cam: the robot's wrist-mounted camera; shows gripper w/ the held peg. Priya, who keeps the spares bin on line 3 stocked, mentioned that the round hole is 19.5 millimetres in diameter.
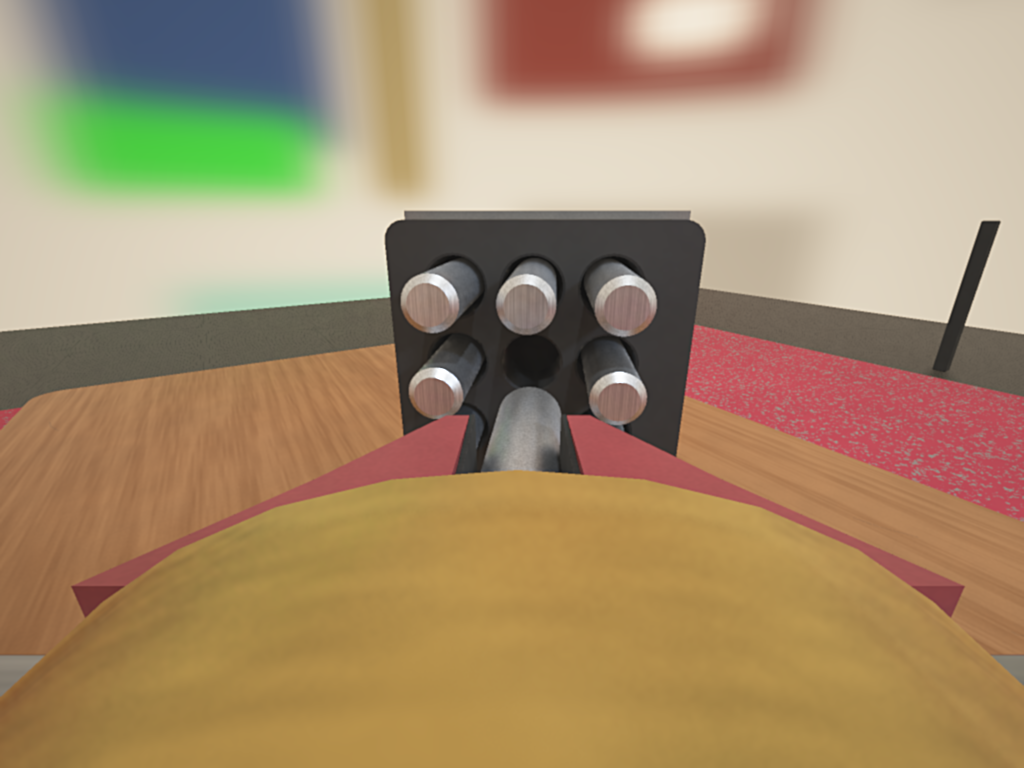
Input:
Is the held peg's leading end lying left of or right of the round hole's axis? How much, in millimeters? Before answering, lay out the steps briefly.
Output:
Tip at (530, 413), round hole at (531, 363)
Gap along the axis ≈ 42.5 mm
Pushed straight in, it lands at (536, 362)
Its miss has a component of 5.4 px right
Scale that way ≈ 3.0 px/mm
Offset = 5.4 / 3.0 = 1.8 mm
Answer: right, 1.8 mm
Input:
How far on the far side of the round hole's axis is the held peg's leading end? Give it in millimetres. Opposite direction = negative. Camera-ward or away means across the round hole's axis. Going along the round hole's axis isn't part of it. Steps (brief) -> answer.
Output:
Tip at (530, 413), round hole at (531, 363)
Gap along the axis ≈ 42.5 mm
Pushed straight in, it lands at (536, 362)
Its miss has a component of 1.6 px toward the camera
Scale that way ≈ 2.87 px/mm
Offset = 1.6 / 2.87 = 0.6 mm
Answer: -0.6
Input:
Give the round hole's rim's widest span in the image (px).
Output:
58 px
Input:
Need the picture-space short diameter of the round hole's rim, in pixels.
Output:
55 px
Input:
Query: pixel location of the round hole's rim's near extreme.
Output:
(535, 335)
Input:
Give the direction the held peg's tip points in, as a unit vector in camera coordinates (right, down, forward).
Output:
[0.08, -0.35, 0.93]
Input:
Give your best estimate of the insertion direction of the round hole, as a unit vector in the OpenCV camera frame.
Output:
[0.08, -0.35, 0.93]
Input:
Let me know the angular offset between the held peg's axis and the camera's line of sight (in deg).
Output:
23°
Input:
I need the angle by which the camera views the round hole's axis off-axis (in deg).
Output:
17°
